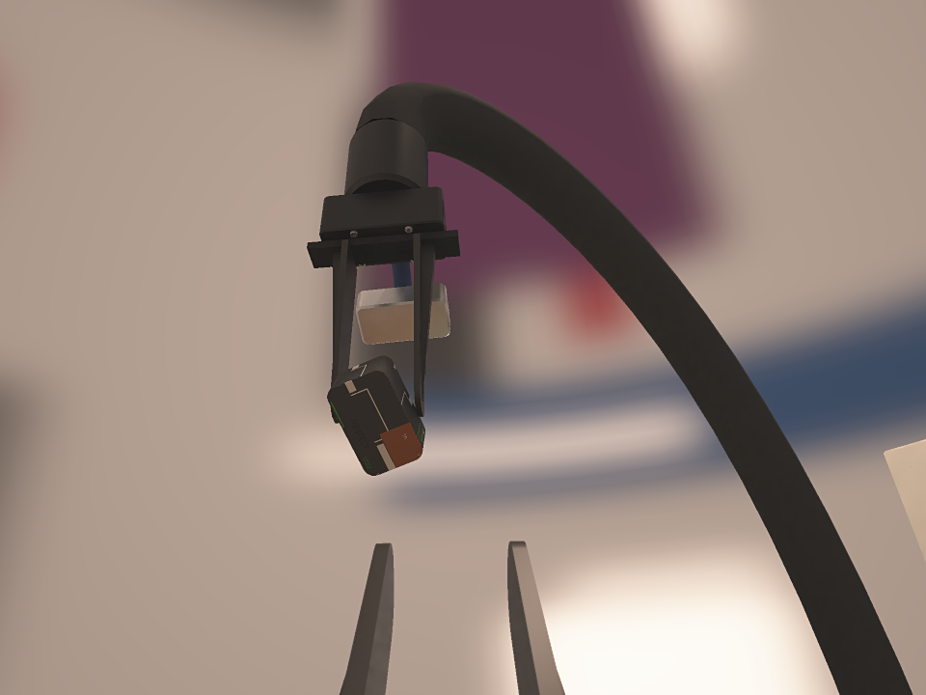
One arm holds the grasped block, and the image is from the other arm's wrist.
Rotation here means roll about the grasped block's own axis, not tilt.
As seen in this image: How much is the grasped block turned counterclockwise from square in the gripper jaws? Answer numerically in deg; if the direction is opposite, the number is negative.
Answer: 19
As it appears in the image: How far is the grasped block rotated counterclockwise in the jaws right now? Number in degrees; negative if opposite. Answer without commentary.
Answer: 19
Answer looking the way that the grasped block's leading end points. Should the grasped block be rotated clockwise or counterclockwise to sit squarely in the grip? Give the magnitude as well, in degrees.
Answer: counterclockwise, 19°
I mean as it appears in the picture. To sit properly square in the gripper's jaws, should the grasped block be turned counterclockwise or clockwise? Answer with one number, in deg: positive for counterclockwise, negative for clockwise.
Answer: -19
